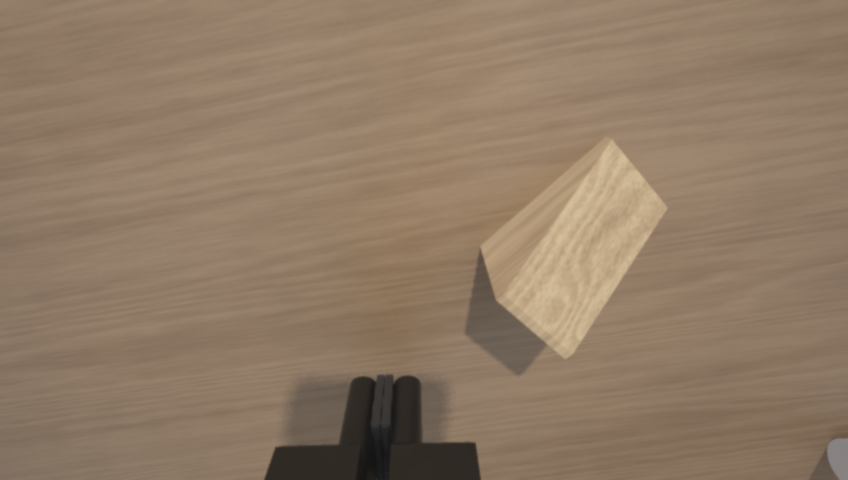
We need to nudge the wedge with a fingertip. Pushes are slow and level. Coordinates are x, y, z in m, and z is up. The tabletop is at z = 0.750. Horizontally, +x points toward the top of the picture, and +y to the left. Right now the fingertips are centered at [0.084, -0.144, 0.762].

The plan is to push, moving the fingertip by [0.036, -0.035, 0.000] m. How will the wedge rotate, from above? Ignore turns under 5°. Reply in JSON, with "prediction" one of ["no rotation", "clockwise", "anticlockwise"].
{"prediction": "no rotation"}
